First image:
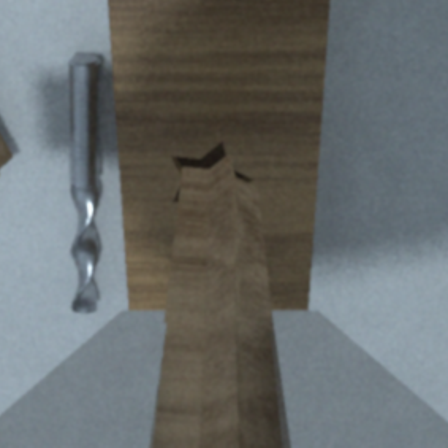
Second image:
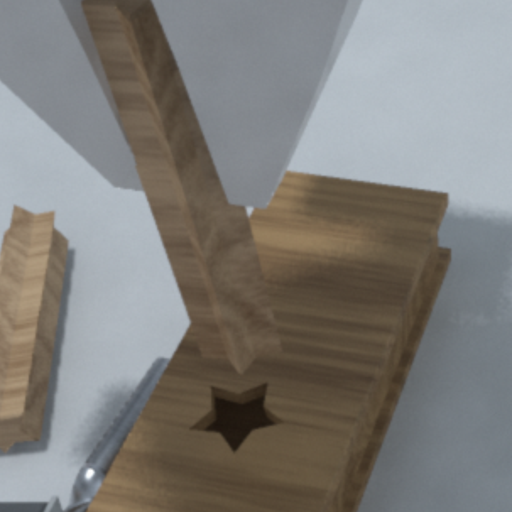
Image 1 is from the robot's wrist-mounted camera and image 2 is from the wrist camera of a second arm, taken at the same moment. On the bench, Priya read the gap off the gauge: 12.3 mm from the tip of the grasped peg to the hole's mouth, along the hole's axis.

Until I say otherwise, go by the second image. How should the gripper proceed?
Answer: Shift the grasped peg 4.9 mm left and 4.0 mm toward the camera. Then slide it straight in.
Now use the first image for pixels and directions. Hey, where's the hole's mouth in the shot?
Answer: [208, 179]
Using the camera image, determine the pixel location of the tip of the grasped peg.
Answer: [216, 186]
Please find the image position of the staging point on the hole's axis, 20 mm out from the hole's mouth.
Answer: [206, 240]
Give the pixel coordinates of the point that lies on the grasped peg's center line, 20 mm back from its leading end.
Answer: [215, 258]
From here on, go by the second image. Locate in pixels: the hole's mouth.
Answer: [237, 414]
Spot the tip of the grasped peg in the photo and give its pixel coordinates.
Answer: [243, 346]
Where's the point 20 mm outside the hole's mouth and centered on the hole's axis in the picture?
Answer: [211, 338]
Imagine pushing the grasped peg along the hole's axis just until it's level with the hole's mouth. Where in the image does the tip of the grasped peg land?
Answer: [257, 392]
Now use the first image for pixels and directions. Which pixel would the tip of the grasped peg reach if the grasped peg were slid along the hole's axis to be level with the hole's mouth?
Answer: [216, 154]
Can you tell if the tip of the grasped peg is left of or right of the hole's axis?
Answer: Right
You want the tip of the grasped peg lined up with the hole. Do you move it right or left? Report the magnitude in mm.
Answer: Left, 1.7 mm
